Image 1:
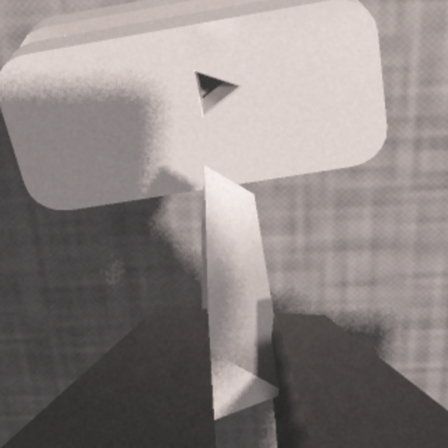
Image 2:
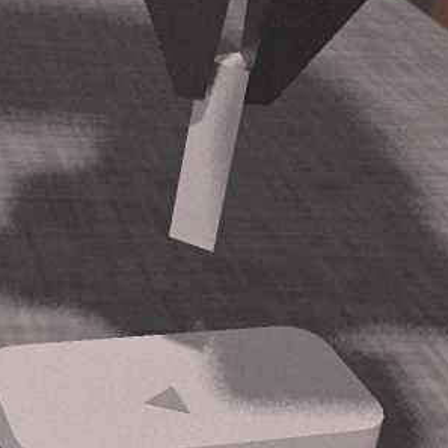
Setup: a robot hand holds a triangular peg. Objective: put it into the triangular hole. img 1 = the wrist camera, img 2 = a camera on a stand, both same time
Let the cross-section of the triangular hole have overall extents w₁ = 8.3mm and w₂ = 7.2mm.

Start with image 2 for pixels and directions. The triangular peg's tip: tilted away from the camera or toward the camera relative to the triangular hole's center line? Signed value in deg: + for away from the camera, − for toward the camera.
2.0

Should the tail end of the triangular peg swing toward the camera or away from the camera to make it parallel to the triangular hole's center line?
Away

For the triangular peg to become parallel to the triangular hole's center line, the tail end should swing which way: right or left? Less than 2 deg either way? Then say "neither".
neither

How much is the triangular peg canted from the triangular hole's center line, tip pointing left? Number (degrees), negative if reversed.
1.0

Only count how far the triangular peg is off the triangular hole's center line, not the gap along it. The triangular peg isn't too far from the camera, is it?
Yes, it is.

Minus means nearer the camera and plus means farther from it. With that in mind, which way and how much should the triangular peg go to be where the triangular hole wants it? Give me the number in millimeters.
-0.6 mm

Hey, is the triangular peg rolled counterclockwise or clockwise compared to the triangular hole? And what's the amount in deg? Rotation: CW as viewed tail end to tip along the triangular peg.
Clockwise, 13.3 deg

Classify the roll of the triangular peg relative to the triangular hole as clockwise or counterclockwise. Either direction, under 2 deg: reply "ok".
Clockwise

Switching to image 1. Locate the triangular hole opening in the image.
x=212, y=91

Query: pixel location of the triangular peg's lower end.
x=220, y=192

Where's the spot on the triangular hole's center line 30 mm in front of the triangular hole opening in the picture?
x=219, y=183

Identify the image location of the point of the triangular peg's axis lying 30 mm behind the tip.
x=232, y=374

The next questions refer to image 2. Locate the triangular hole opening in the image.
x=168, y=399

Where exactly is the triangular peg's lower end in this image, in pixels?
x=195, y=238

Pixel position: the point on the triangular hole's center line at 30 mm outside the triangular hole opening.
x=195, y=246

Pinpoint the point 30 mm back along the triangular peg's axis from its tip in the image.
x=228, y=70

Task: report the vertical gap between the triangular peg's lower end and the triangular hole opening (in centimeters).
3.12 cm

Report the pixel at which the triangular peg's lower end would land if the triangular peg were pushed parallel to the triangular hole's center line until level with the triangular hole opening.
x=167, y=397

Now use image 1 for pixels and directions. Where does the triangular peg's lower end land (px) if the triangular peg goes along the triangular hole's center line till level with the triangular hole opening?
x=213, y=95

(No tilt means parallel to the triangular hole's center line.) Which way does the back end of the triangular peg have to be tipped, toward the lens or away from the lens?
Away from the lens
